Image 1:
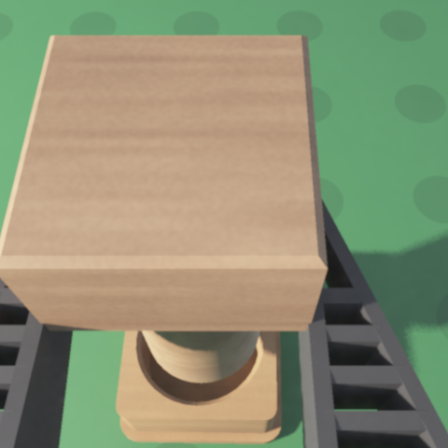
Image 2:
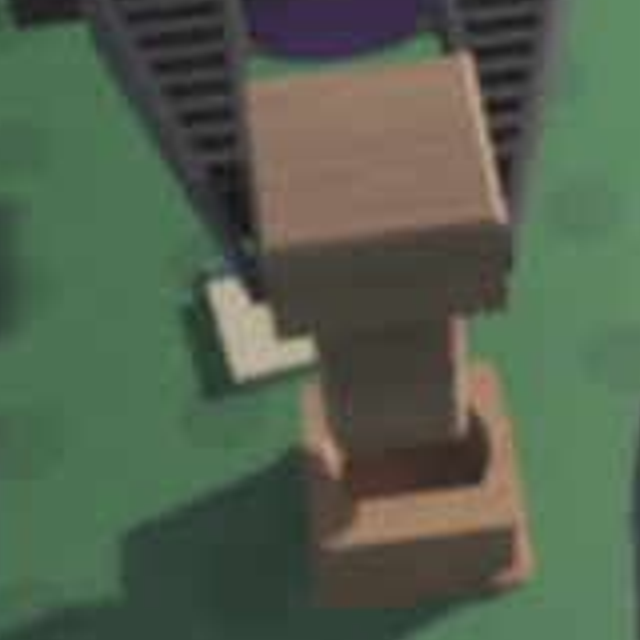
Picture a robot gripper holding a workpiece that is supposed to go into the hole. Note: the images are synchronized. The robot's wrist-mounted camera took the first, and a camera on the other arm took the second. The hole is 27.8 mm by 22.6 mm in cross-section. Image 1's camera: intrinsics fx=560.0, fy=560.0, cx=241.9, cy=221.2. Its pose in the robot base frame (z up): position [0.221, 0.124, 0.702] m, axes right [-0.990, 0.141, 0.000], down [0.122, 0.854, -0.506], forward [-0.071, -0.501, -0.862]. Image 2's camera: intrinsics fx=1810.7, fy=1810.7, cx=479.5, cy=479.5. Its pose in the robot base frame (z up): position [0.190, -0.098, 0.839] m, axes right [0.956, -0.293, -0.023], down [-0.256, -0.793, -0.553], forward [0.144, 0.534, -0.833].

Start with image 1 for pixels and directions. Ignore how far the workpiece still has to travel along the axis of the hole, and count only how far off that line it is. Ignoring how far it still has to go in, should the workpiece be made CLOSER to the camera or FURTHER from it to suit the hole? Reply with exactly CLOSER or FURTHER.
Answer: FURTHER

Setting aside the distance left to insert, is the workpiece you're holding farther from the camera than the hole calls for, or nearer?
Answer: Nearer

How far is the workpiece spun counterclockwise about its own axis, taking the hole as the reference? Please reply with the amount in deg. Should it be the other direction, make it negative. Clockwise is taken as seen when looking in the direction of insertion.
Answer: 1
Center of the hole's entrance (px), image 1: [200, 340]
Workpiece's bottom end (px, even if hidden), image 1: [203, 327]
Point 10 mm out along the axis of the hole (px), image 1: [197, 325]
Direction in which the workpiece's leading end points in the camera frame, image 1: [0.00, 0.51, 0.86]
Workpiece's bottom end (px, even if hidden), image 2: [396, 419]
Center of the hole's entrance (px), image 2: [408, 452]
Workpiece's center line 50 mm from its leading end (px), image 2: [375, 224]
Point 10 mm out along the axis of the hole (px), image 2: [404, 419]
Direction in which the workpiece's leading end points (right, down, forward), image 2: [0.02, 0.55, 0.83]
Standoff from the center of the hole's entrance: 9.6 mm
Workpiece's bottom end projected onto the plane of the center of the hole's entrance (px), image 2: [399, 451]
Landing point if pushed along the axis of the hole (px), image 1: [206, 342]

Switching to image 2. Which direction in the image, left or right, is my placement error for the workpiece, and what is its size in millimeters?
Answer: Left, 1.5 mm

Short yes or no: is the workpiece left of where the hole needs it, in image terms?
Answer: Yes
